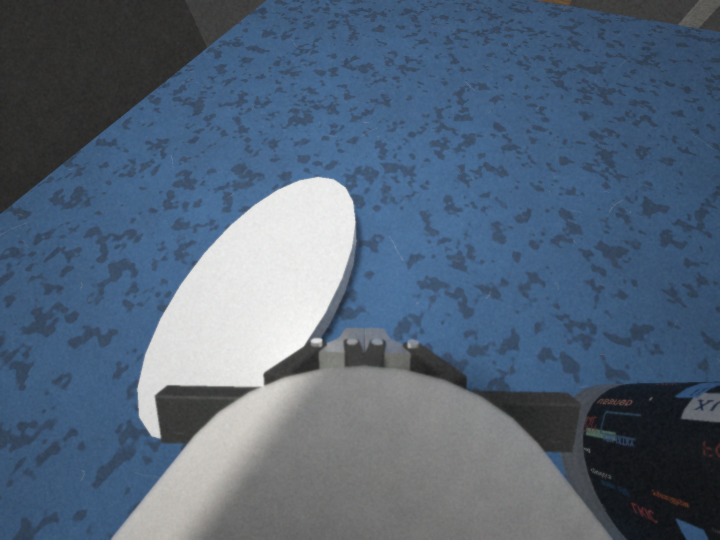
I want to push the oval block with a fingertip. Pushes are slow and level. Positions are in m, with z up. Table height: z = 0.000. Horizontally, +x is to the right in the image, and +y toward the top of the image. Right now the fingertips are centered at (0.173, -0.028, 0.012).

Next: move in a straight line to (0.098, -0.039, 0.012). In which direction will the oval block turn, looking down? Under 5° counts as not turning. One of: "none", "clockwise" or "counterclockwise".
clockwise
